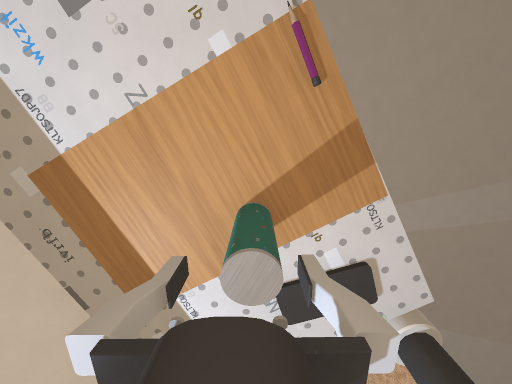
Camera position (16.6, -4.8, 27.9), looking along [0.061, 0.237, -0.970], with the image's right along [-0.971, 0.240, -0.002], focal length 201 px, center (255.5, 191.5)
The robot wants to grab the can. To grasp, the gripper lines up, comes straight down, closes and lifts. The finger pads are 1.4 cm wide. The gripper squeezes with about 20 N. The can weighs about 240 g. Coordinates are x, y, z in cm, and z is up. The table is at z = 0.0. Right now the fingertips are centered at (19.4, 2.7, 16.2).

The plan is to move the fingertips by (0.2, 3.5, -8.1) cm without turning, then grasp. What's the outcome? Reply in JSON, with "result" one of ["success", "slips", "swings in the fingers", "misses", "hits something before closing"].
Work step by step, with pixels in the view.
Open fingertips: (221, 248) and (287, 248)
Their height above the table: 8.1 cm
Way in: clear.
The fingers overlap it by 5.3 cm from their tips.
Width at the pads: 5.2 cm
Once gripped, the pads press on it head-on.
Weight: about 240 g
Center of mass: (253, 241), 0.1 cm horizontally from the middle of where it's gripped
The pads can hold that.
Answer: {"result": "success"}

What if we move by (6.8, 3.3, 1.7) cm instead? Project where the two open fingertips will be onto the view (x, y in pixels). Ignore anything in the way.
(94, 347) and (207, 346)

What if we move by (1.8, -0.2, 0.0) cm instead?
(161, 267) and (270, 266)

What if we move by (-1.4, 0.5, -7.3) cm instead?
(226, 223) and (298, 222)

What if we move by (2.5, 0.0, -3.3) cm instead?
(172, 247) and (259, 246)

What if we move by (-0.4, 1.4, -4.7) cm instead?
(215, 246) and (295, 245)

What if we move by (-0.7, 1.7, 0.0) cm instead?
(205, 284) and (312, 283)

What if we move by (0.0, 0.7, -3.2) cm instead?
(203, 249) and (291, 248)

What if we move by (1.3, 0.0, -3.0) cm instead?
(185, 246) and (274, 245)
